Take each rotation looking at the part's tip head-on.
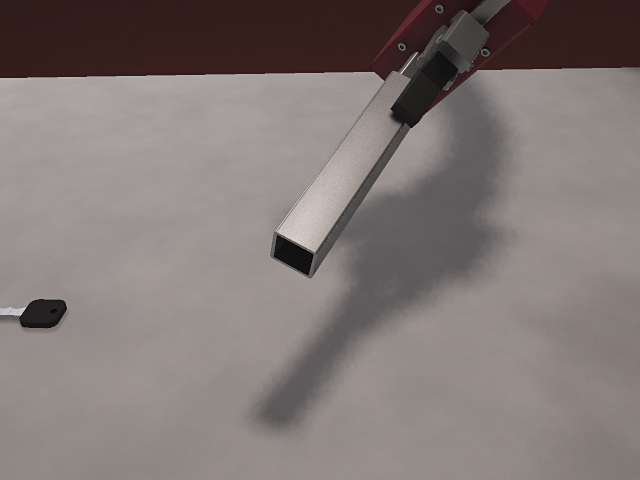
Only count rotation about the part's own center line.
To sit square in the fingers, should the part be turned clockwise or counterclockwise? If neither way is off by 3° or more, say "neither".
clockwise

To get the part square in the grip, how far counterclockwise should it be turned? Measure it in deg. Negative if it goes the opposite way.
-22
